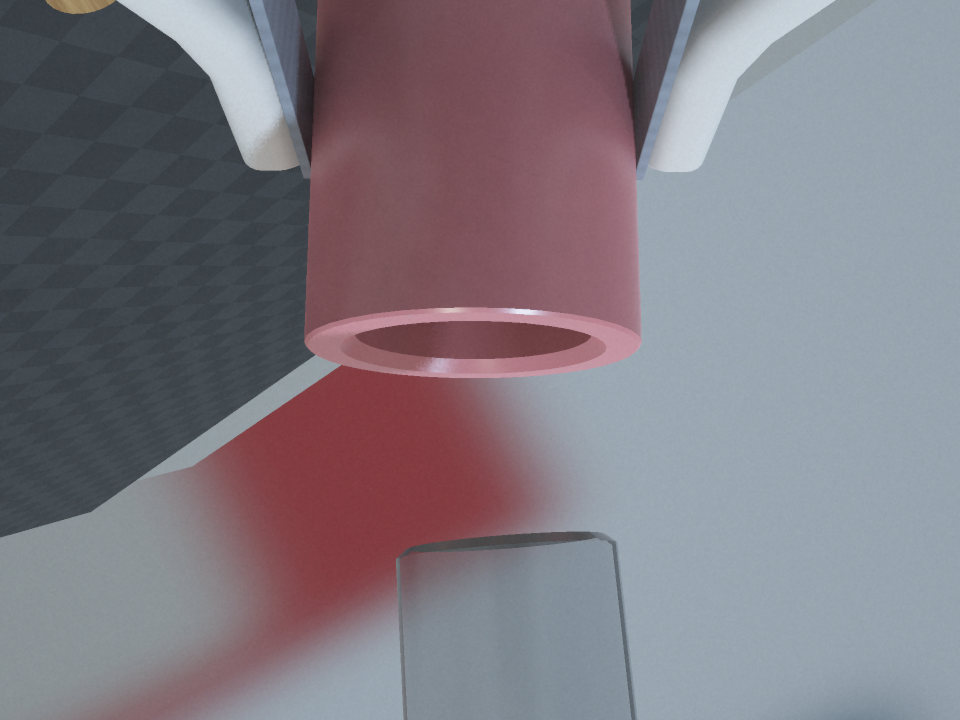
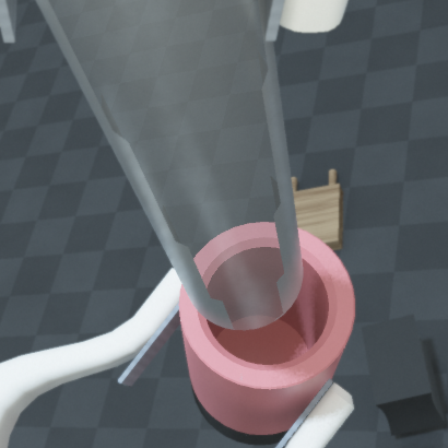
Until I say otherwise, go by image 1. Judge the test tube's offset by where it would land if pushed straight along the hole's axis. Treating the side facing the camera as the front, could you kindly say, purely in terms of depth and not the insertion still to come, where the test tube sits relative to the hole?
In front of it
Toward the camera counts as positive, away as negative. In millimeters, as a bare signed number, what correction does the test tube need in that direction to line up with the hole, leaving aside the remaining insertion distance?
-4.1
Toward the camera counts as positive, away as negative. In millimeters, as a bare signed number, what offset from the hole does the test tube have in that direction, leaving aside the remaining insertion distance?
4.1
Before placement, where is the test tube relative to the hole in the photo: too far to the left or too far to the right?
It's too far to the right.
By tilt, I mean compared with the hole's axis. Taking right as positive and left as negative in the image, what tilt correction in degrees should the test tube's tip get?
4°
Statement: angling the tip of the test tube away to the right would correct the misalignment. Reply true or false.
true
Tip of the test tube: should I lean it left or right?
Right.
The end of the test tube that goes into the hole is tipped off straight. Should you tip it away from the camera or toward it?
toward
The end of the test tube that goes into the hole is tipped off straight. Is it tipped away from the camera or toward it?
away
